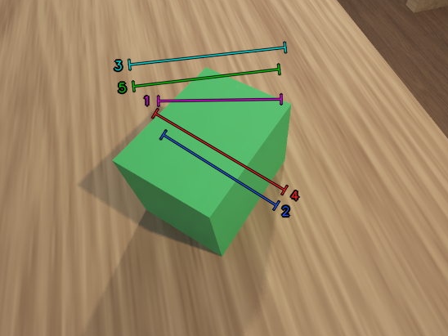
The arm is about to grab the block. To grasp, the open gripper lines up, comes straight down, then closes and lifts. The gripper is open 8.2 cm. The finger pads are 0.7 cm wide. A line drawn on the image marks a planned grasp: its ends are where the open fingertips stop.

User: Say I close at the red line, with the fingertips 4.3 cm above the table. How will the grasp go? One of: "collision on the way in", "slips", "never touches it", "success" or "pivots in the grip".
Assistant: success
